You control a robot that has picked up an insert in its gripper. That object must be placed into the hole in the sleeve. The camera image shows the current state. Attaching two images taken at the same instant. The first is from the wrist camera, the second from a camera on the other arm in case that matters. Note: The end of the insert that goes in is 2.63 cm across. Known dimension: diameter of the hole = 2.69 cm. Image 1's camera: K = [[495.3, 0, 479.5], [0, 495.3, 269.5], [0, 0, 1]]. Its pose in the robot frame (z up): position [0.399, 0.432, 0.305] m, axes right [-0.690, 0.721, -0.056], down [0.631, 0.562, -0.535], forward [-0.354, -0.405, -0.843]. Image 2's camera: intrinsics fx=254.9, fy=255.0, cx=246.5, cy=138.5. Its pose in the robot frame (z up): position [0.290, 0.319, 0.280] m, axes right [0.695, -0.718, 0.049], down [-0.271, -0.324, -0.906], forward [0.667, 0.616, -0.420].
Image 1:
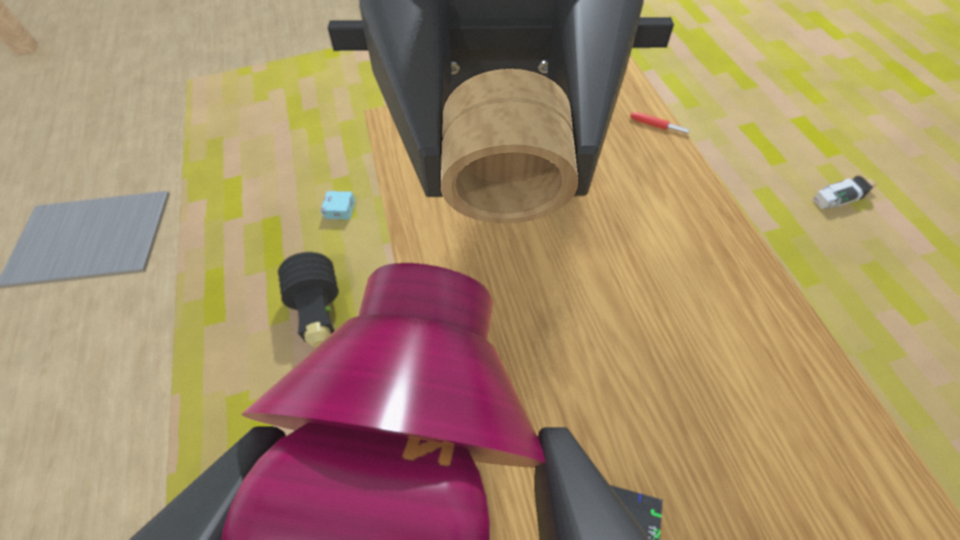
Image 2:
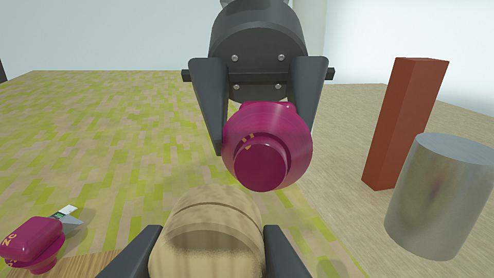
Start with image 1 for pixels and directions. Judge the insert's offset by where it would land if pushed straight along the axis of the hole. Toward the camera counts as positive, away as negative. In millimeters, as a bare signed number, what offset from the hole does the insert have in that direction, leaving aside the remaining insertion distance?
8.7
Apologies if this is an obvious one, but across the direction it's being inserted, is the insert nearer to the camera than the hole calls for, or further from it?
nearer
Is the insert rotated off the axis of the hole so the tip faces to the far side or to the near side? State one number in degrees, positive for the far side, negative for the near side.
-1
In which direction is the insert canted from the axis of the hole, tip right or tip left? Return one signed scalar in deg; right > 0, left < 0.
9
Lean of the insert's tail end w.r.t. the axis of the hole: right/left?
left
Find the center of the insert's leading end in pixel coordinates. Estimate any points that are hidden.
(431, 288)
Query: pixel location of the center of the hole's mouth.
(508, 188)
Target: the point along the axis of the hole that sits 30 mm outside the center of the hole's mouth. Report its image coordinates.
(513, 300)
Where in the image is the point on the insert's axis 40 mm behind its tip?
(389, 496)
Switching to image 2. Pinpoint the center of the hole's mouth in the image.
(216, 224)
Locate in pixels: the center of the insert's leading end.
(259, 168)
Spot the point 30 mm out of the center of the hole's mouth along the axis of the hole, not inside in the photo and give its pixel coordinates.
(223, 186)
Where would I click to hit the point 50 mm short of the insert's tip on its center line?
(267, 139)
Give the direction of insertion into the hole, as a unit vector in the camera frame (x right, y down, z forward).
[0.00, 0.30, -0.95]
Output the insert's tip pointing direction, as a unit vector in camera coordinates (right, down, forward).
[-0.15, 0.28, -0.95]
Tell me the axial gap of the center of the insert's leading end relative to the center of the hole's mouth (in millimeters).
30.8 mm
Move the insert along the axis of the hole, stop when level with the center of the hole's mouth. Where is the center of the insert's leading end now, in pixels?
(263, 203)
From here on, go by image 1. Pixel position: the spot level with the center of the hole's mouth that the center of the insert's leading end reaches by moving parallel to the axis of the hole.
(436, 167)
